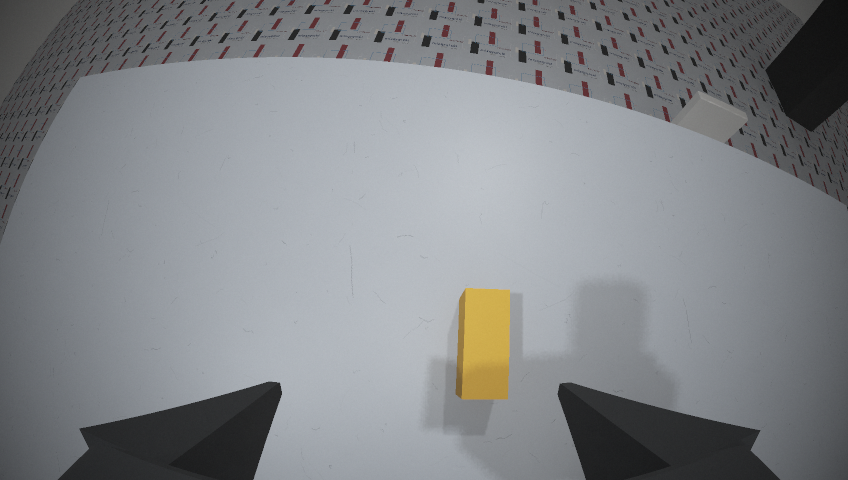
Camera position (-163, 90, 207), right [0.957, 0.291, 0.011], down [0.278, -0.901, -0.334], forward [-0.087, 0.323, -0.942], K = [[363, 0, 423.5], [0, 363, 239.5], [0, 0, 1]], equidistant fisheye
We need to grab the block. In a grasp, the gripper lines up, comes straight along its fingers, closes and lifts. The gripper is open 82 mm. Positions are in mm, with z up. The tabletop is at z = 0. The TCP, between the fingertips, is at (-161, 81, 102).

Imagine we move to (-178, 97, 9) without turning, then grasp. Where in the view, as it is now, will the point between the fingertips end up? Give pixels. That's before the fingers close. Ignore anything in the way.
(397, 343)

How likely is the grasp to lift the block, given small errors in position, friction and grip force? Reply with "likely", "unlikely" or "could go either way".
unlikely

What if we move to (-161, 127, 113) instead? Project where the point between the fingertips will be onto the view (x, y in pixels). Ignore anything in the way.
(468, 234)

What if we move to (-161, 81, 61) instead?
(419, 386)
